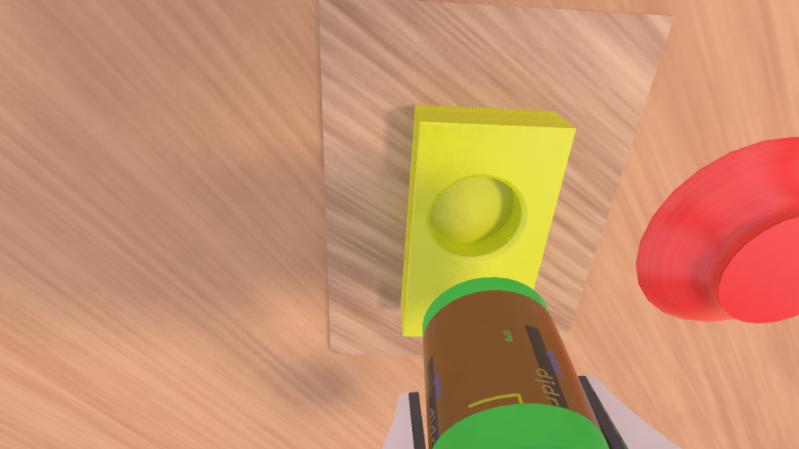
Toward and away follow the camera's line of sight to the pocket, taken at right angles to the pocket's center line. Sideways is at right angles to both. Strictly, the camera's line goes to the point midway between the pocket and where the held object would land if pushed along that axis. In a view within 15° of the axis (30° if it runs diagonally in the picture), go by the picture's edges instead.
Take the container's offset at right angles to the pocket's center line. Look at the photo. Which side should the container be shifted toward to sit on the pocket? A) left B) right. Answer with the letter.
B
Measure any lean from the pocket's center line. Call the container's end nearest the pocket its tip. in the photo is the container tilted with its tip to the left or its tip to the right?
right
